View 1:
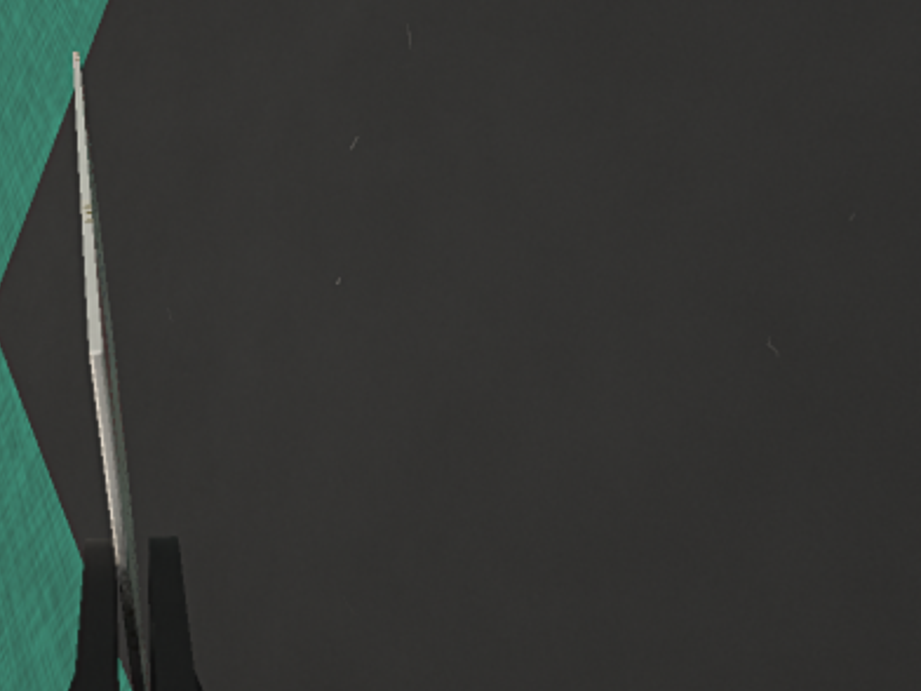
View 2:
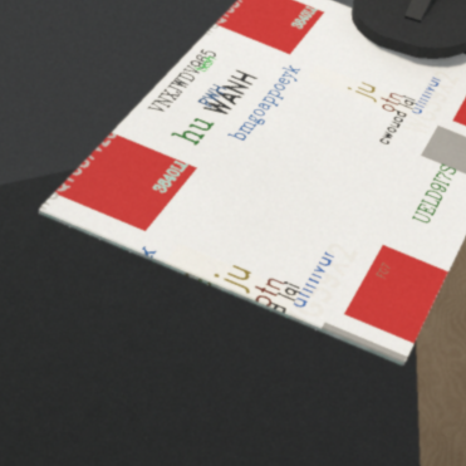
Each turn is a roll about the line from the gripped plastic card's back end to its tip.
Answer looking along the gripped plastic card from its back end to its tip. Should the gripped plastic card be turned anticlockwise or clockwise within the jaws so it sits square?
Clockwise
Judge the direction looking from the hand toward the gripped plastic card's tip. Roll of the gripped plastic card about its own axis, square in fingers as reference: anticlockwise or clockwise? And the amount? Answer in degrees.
5° anticlockwise
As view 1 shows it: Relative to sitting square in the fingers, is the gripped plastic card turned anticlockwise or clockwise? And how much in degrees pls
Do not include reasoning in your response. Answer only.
5° anticlockwise
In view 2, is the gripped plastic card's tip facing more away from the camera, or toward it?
Toward
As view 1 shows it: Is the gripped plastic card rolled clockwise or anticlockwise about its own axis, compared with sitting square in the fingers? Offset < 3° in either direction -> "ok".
Anticlockwise
